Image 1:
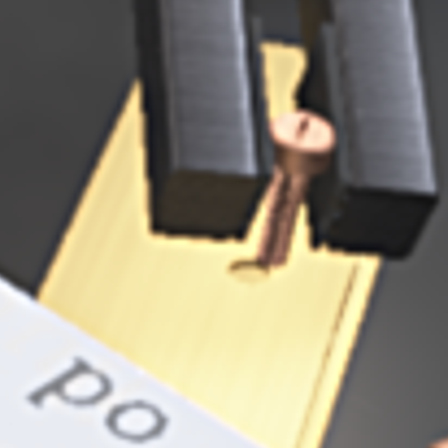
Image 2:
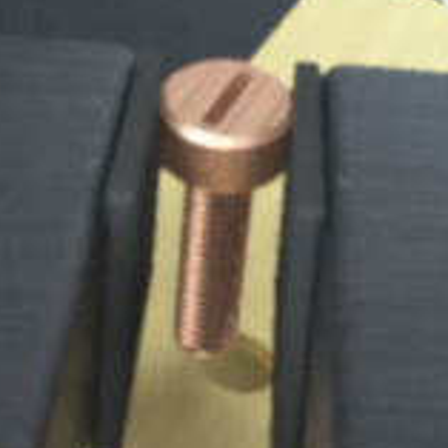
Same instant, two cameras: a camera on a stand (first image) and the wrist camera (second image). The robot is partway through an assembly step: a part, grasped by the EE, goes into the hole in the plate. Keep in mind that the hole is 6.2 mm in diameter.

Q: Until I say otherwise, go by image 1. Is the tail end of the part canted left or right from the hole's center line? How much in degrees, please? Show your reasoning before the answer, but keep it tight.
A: Tip at (271, 259)
20 mm back along its center line: (297, 148)
If it were straight, that would be at (275, 148)
The difference has a component of 22.2 px right
At about 7.06 px/mm, that's 22.2 / 7.06 = 3.1 mm
Its tail end leans asin(3.1 / 20) = 9° that way, so its tip points left
Answer: 9° right
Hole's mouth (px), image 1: (249, 271)
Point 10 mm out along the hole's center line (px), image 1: (251, 216)
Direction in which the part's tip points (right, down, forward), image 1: [-0.10, 0.87, 0.49]
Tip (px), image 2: (204, 335)
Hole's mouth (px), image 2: (238, 362)
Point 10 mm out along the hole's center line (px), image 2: (270, 272)
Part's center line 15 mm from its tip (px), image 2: (219, 187)
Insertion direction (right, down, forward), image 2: [-0.30, 0.76, 0.57]
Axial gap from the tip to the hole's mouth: 2.1 mm
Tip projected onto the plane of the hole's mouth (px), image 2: (198, 353)
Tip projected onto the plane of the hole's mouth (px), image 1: (270, 270)
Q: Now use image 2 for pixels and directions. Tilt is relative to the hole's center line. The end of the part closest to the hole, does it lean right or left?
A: It leans right.
